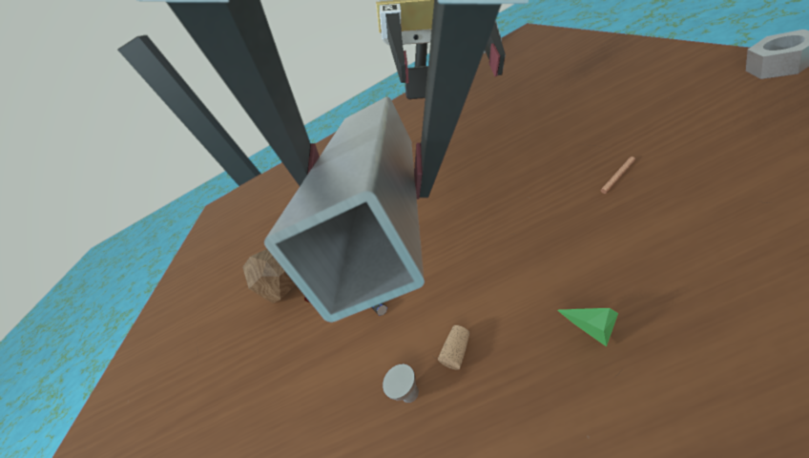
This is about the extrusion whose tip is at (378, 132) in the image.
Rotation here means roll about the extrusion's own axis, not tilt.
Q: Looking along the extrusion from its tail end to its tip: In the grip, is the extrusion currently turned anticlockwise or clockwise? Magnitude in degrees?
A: anticlockwise, 27°
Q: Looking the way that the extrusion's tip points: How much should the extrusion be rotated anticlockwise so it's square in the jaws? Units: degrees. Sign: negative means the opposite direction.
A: -27
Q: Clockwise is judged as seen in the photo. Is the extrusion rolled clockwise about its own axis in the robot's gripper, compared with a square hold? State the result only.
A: no
